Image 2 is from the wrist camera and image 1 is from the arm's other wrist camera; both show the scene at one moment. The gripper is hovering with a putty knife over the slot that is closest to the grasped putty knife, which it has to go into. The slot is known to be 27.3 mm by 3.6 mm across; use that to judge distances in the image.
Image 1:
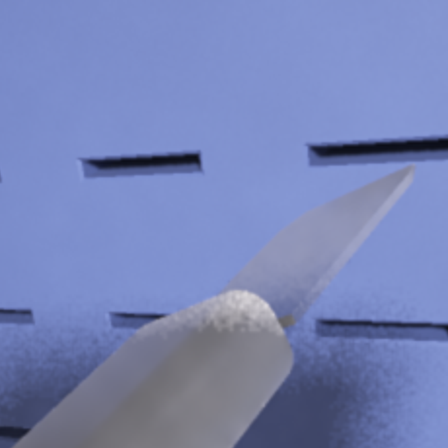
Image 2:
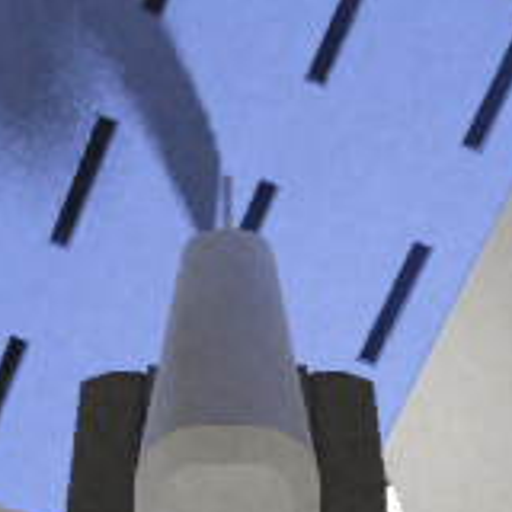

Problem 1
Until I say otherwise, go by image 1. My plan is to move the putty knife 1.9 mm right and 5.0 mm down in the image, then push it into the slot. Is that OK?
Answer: Not yet. That move goes the wrong way. Swing the putty knife's rear end 4 degrees right and 6 degrees up in the image, pivoting on its tip. Turn it 23 degrees clockwise, as seen from its rear end. Move the putty knife 1.9 mm right and 5.0 mm up in the image. Then push it straight in.

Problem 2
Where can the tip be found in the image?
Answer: (358,190)

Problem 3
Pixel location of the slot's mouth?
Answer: (381,153)

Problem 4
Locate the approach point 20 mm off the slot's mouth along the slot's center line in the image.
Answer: (352,183)

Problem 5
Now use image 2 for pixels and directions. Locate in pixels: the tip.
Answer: (227,233)

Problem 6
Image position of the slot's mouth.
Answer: (241,244)

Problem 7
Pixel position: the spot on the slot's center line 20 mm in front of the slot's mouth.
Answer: (248,278)

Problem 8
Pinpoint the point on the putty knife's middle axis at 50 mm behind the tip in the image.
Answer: (227,295)

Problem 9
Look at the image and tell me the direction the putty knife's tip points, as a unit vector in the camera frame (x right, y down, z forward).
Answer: [0.00, -0.16, 0.99]

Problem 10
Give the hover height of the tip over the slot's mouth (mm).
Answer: 6.2 mm

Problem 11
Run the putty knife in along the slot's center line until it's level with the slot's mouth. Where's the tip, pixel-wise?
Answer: (225,224)

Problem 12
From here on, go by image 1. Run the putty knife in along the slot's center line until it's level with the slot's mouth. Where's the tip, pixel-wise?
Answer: (366,181)
